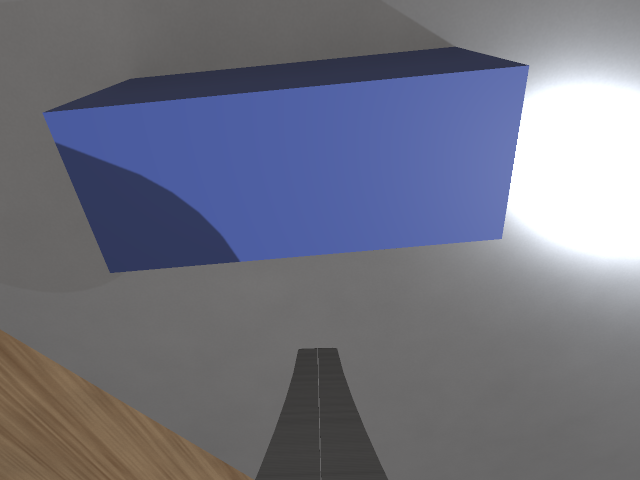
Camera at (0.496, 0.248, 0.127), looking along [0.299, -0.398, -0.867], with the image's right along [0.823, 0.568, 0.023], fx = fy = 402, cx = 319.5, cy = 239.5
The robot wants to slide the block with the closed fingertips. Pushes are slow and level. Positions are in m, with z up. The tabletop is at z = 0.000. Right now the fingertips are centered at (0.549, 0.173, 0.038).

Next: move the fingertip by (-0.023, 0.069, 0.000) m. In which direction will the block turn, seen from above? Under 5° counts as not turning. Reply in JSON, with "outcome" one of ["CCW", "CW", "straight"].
{"outcome": "CCW"}

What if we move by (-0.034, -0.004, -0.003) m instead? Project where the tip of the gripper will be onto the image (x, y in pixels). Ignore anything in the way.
(213, 308)

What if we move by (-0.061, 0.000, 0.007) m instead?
(110, 276)

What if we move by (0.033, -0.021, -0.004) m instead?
(360, 419)

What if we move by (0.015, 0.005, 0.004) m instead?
(369, 375)
